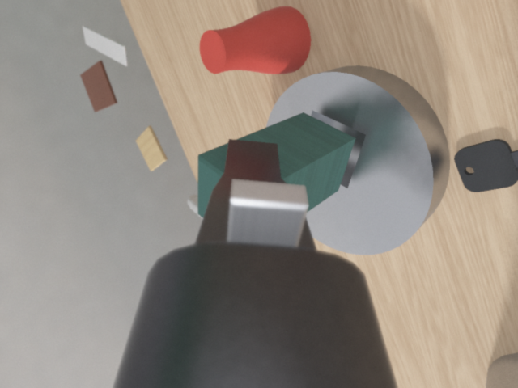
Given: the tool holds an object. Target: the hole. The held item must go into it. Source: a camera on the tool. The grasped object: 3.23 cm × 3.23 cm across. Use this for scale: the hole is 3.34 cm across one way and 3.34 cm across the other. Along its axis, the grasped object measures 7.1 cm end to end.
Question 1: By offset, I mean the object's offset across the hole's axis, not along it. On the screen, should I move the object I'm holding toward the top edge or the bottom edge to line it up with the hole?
bottom

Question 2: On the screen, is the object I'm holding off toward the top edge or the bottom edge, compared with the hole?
top
